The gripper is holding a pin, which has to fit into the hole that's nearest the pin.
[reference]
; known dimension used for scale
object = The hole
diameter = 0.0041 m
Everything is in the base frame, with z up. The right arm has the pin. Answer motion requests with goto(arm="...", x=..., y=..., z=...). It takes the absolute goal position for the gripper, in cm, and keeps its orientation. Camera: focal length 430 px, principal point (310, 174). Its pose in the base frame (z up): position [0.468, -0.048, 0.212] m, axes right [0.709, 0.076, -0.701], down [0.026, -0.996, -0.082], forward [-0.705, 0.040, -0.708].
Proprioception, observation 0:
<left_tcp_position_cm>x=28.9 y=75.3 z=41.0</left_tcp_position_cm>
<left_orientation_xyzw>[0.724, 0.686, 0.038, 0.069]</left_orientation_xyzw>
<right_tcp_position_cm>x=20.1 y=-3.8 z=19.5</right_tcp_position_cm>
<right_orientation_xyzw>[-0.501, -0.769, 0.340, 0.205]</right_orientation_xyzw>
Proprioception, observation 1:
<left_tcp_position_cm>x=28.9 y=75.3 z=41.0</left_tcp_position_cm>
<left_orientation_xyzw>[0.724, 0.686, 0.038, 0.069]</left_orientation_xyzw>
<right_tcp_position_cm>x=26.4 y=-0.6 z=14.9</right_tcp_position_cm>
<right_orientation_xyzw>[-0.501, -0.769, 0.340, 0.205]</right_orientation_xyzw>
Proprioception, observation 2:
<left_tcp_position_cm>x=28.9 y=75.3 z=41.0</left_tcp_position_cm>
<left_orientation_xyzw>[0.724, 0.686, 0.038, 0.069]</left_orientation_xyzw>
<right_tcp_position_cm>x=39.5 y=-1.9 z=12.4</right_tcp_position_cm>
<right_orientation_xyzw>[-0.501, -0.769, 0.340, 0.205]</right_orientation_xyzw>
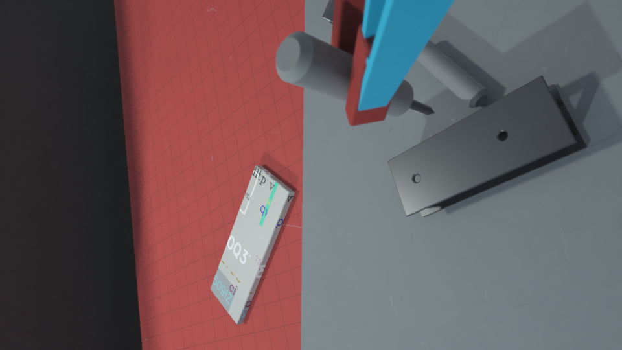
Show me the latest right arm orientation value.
[-0.501, -0.769, 0.340, 0.205]
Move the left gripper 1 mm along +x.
goto(arm="left", x=29.0, y=75.3, z=41.0)
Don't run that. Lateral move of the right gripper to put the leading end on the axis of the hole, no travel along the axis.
goto(arm="right", x=39.4, y=-1.8, z=12.4)
